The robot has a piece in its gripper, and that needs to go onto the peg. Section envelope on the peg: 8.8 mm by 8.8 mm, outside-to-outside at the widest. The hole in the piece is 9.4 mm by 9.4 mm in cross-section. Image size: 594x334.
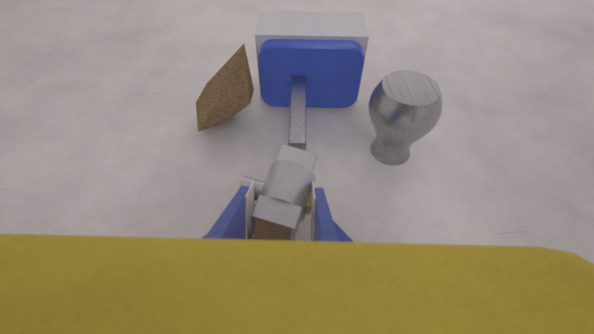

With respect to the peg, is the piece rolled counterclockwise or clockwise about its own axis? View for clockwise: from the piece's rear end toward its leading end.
clockwise
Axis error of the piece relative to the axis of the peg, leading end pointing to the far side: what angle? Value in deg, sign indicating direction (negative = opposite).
-9
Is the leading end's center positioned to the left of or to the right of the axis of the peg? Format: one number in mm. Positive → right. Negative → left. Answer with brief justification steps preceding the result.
Leading end at (298, 158), peg at (297, 149)
Gap along the axis ≈ 7.5 mm
Pushed straight on, it lands at (298, 146)
Its miss has a component of 1.3 px right
Scale that way ≈ 2.04 px/mm
Offset = 1.3 / 2.04 = 0.6 mm
Answer: +0.6
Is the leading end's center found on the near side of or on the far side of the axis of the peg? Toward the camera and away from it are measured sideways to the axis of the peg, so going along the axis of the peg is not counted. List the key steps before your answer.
Leading end at (298, 158), peg at (297, 149)
Gap along the axis ≈ 7.5 mm
Pushed straight on, it lands at (298, 146)
Its miss has a component of 2.7 px to the near side
Scale that way ≈ 1.38 px/mm
Offset = 2.7 / 1.38 = 2.0 mm
Answer: near side
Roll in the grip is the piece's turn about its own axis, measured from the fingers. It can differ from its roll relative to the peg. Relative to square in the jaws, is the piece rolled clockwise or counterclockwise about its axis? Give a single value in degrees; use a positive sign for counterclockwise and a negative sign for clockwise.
-3
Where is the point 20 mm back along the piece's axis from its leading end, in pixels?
(285, 194)
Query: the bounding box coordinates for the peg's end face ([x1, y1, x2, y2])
[288, 142, 306, 155]
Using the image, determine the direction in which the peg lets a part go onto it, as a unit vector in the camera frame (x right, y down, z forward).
[0.02, -0.77, 0.64]
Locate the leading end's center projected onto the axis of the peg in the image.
(296, 160)
